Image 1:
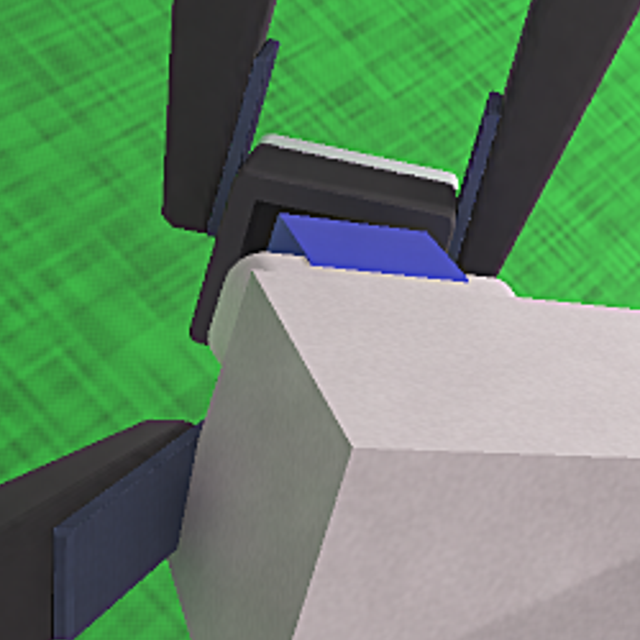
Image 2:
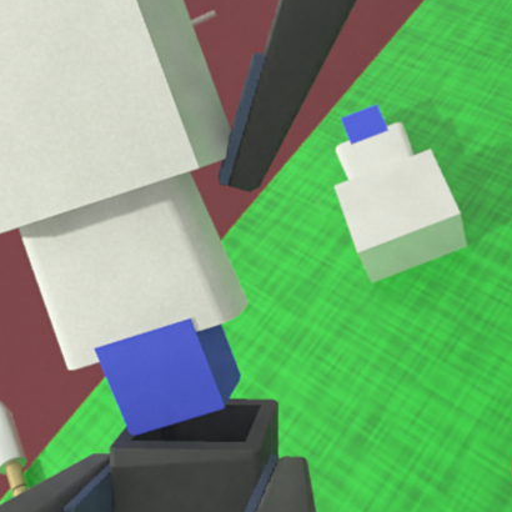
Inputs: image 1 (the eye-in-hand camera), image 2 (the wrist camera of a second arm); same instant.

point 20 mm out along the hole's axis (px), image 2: (197, 335)
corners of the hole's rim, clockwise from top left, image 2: (159, 403), (261, 404), (245, 442), (130, 440)
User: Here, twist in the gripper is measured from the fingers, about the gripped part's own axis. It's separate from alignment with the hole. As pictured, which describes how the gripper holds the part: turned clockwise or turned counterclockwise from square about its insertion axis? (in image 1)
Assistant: It's held turned clockwise from square.
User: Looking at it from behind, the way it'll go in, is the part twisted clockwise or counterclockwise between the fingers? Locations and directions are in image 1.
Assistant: clockwise
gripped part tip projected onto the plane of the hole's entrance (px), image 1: (340, 261)
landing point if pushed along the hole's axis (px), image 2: (190, 427)
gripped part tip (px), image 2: (189, 406)
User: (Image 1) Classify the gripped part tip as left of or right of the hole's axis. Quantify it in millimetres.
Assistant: 1.3 mm right
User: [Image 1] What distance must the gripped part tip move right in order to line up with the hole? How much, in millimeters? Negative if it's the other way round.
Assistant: -1.3
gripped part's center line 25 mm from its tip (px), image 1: (385, 341)
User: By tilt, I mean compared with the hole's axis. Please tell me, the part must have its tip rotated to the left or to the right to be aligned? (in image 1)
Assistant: To the right.
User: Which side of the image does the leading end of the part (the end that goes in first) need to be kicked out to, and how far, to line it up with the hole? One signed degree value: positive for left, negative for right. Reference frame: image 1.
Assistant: -19°
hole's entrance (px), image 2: (199, 421)
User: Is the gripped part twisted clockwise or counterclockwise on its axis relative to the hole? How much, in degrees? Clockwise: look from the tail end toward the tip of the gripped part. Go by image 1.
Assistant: 1 degree clockwise
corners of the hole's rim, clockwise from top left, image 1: (255, 200), (426, 234), (391, 353), (219, 322)
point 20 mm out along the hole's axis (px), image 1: (309, 324)
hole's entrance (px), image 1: (324, 278)
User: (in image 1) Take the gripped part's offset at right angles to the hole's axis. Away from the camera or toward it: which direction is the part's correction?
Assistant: Away from the camera.
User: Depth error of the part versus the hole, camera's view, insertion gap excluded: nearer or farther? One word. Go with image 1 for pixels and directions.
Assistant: nearer
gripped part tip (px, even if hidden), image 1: (336, 271)
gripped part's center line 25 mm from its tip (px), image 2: (146, 300)
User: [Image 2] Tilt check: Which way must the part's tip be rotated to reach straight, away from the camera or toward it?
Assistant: The tip must be rotated 6° away from the camera.
